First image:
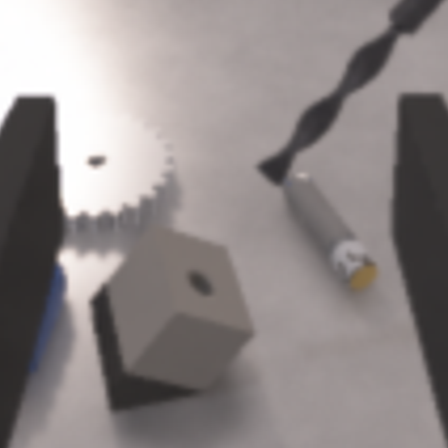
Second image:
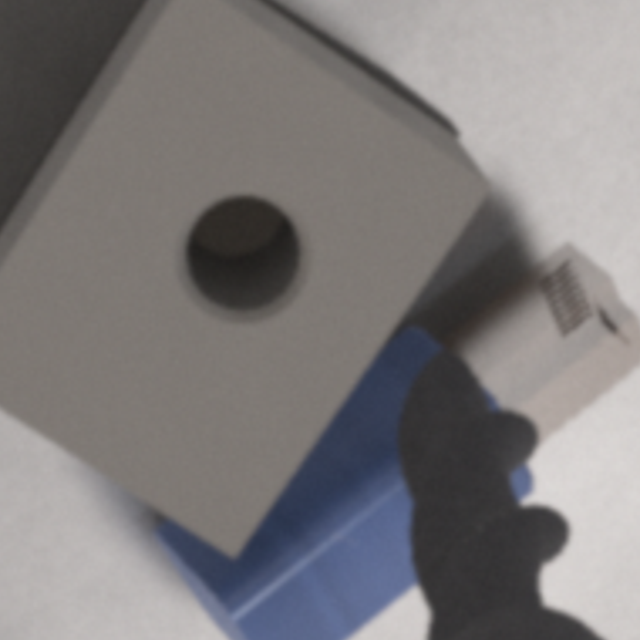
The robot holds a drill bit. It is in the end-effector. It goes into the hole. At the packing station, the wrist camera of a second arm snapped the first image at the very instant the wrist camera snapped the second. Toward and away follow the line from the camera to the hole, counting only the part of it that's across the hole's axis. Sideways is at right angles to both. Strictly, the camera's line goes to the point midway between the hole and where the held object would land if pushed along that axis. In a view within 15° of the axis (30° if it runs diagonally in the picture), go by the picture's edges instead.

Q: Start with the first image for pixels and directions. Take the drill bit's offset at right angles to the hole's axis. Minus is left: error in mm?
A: -5 mm
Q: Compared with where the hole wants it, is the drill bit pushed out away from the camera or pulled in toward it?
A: Pulled in
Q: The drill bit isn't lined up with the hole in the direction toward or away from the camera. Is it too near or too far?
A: Too near
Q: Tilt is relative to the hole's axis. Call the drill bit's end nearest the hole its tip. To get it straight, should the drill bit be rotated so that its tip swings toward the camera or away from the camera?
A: Away from the camera
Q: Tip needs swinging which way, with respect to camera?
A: Away from the camera.
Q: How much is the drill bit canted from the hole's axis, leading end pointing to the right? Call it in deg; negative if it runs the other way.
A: -1
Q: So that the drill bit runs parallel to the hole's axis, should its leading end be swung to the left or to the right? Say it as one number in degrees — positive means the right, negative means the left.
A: +1
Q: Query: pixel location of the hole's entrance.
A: (202, 283)
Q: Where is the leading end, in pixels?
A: (267, 176)
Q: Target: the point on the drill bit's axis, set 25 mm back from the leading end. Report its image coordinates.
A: (332, 102)
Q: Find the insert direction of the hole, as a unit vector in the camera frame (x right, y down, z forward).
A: [-0.56, 0.73, 0.38]
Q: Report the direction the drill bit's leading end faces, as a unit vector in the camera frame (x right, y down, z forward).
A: [-0.60, 0.73, 0.34]
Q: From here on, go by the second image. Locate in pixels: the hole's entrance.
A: (243, 255)
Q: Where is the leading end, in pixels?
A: (460, 413)
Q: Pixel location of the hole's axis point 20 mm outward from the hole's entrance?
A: (254, 313)
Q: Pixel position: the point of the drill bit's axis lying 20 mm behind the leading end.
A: (481, 503)
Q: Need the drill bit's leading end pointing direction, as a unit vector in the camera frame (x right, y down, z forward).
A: [0.05, -0.37, 0.93]
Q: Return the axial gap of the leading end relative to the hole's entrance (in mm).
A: 41
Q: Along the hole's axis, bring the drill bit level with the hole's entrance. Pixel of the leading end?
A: (398, 276)
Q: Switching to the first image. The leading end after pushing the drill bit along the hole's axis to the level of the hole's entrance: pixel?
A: (175, 287)
